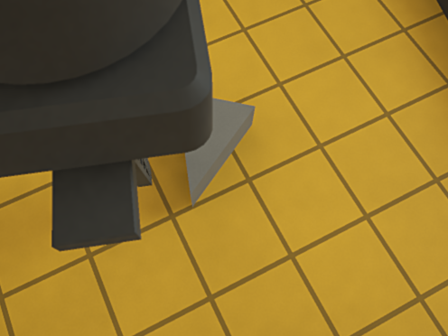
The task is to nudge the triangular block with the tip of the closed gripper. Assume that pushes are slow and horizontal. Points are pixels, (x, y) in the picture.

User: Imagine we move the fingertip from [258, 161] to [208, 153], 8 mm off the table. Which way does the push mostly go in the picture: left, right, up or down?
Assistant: left

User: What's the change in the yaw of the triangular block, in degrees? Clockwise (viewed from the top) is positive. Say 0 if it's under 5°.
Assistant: 17
